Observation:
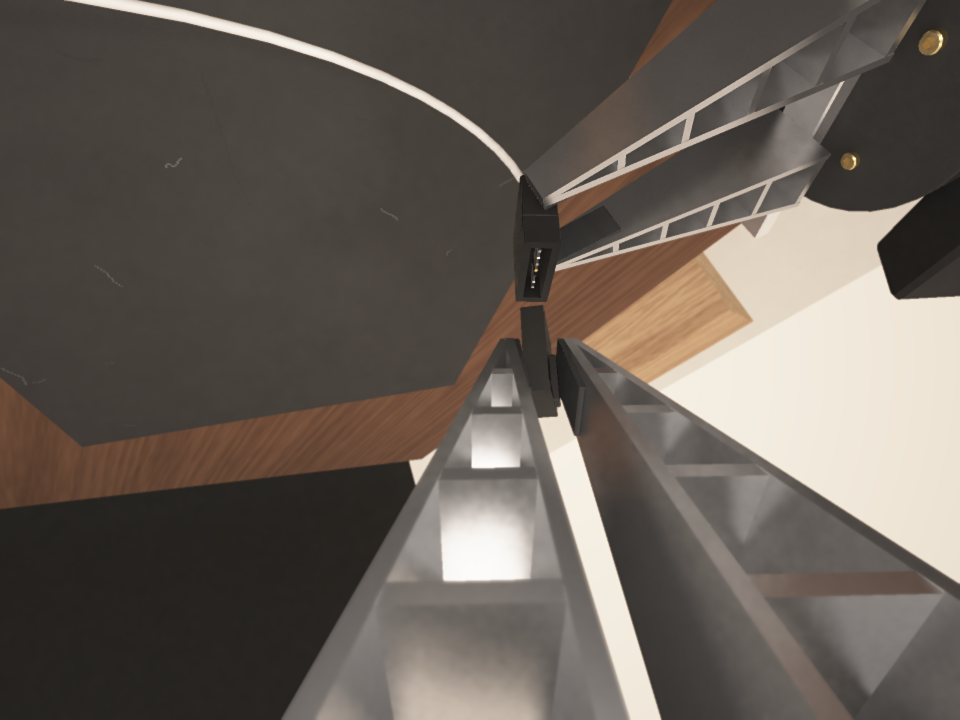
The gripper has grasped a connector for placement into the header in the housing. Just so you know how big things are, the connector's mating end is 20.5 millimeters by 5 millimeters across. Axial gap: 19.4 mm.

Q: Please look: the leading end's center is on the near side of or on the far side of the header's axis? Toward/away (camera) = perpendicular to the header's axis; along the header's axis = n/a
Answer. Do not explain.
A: Near side
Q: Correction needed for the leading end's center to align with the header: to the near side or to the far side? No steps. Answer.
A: Far side
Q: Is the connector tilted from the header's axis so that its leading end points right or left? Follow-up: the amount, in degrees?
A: 0°
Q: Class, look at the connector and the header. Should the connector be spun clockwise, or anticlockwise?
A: clockwise
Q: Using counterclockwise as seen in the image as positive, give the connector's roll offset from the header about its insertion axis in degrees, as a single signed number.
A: 14
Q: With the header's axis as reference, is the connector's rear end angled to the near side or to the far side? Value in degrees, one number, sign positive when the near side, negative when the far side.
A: -6
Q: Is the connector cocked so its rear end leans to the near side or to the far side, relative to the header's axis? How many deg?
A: Far side, 6°
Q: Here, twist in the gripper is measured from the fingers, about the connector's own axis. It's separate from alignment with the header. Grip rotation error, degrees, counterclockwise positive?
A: +14°
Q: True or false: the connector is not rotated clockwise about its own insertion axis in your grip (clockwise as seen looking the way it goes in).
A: True
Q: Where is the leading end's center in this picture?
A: (536,326)
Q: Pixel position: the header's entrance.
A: (536,274)
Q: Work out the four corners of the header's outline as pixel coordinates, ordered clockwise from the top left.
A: (531,248), (552,248), (540,297), (522,297)
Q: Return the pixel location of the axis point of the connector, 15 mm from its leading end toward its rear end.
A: (540,386)
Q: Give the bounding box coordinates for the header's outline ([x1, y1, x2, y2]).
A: [522, 248, 552, 297]
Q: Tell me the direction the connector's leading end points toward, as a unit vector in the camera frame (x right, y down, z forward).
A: [-0.02, -0.93, 0.37]
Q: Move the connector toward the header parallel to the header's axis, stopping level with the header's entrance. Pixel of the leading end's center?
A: (532,262)
